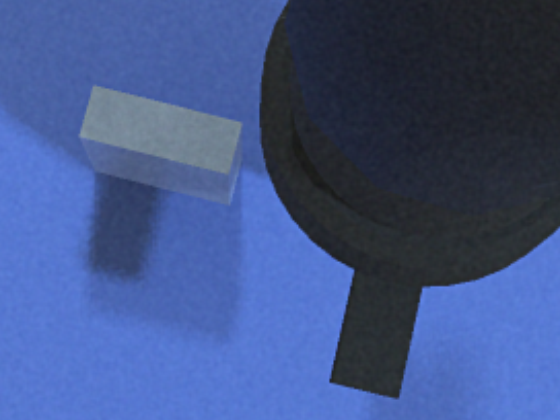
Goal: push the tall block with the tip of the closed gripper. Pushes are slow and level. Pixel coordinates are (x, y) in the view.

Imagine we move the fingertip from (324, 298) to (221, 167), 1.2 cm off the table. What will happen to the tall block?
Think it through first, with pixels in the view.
In the view, it goes mostly up.
The center of mass is at (164, 148). Projected to the push's height, it's at (167, 158).
The push's line passes right of the center of mass.
Pushing up, right of the center of mass, turns it counterclockwise.
Answer: It slides, and turns counterclockwise by about 10° (seen from above).
